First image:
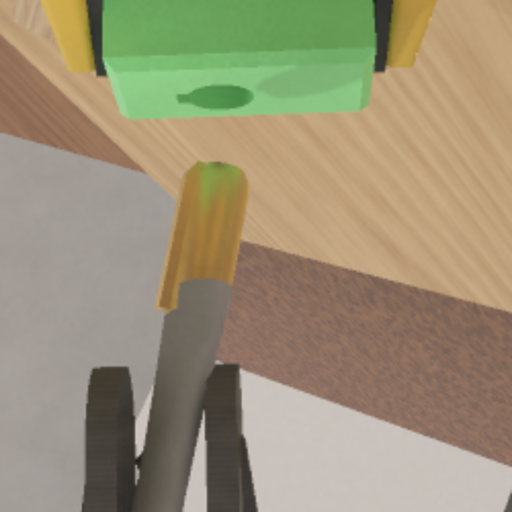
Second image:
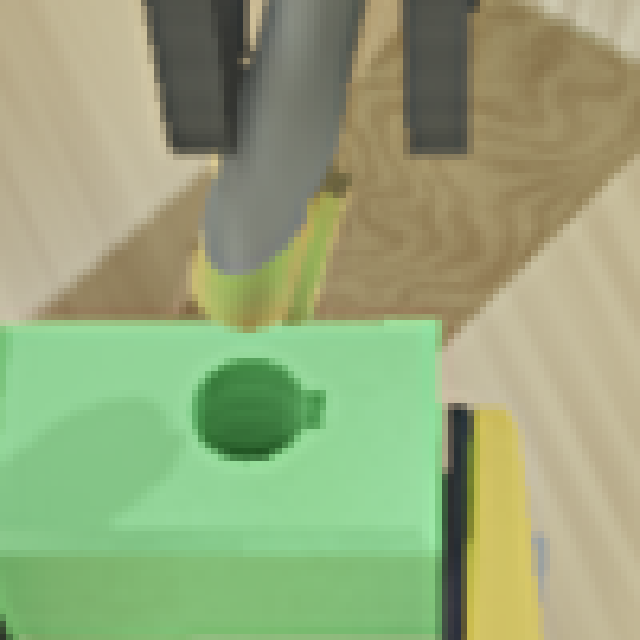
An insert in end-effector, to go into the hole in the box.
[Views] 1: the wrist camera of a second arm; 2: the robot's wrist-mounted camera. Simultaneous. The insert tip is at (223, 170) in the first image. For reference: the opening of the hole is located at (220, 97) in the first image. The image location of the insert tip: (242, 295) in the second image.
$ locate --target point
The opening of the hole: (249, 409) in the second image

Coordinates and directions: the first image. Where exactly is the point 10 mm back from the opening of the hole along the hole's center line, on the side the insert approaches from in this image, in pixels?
(222, 178)
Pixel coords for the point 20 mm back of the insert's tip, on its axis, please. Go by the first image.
(191, 334)
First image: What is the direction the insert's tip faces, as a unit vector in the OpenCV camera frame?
[0.18, -0.89, 0.42]
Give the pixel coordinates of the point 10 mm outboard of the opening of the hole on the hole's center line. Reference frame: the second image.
(236, 336)
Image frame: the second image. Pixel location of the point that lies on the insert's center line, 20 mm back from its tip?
(281, 139)
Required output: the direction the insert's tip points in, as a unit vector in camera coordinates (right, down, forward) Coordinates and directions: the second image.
[-0.19, 0.38, 0.91]
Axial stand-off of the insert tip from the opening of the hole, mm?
7.6 mm
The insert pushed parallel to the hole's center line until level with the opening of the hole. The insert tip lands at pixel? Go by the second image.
(251, 351)
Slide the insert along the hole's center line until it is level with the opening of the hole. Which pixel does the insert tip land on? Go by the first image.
(222, 111)
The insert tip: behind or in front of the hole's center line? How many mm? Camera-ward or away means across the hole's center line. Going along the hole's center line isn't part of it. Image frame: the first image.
Behind, 4.4 mm
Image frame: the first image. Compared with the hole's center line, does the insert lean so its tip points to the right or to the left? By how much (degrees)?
Right, 12 deg
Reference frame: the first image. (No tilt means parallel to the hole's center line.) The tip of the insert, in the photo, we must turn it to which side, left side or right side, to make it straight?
left
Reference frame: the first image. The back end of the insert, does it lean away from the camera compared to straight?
No
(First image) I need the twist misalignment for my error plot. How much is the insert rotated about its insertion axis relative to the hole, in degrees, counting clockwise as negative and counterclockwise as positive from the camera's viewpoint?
-23°
